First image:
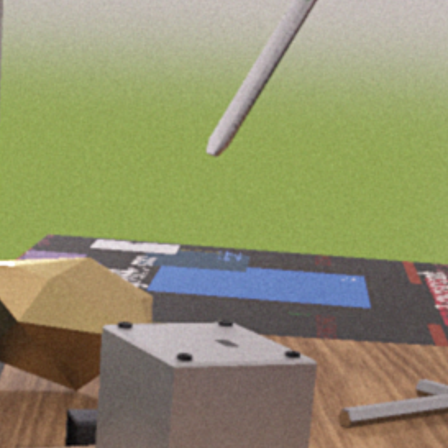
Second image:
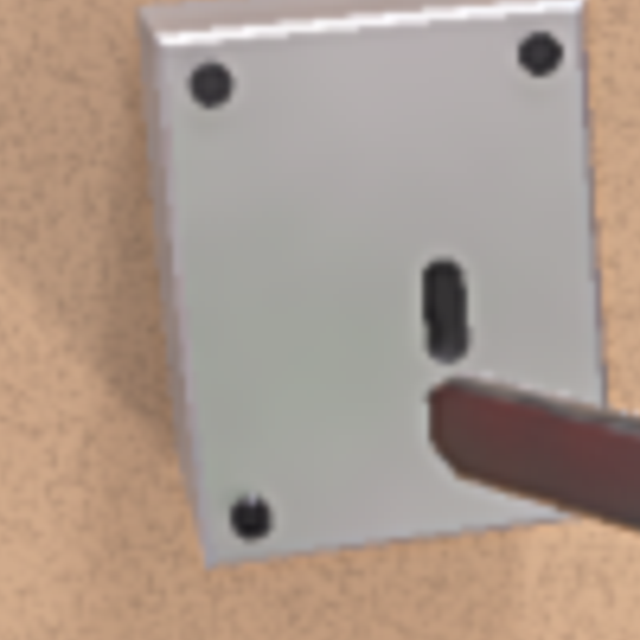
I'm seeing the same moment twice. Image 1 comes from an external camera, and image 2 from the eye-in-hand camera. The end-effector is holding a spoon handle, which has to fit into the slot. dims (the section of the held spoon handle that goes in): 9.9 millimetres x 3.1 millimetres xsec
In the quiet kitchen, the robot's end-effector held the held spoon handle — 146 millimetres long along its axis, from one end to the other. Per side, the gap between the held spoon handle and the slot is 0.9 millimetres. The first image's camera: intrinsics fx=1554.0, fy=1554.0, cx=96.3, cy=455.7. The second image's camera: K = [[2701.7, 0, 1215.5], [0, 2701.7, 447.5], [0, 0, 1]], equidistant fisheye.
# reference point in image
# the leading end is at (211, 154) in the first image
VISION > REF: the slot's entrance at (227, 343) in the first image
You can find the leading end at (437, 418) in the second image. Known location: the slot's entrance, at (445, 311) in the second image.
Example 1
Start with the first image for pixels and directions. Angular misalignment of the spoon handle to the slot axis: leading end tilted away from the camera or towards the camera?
Towards
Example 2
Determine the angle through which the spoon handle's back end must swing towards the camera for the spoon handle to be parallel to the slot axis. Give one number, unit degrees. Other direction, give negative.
+11
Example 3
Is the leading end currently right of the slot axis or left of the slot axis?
Left
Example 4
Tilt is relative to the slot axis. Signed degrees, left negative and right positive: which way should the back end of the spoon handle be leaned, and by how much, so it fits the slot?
-27°
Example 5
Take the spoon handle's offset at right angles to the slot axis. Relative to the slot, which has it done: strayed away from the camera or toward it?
toward
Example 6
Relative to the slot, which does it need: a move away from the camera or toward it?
away
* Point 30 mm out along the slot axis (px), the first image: (235, 246)
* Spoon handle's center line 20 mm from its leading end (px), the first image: (247, 96)
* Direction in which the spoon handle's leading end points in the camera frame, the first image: [-0.52, 0.85, 0.11]
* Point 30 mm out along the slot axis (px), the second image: (491, 364)
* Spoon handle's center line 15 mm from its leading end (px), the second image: (547, 449)
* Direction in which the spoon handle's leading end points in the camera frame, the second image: [-0.81, -0.18, 0.56]
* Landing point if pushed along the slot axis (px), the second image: (358, 306)
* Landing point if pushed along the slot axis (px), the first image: (197, 342)
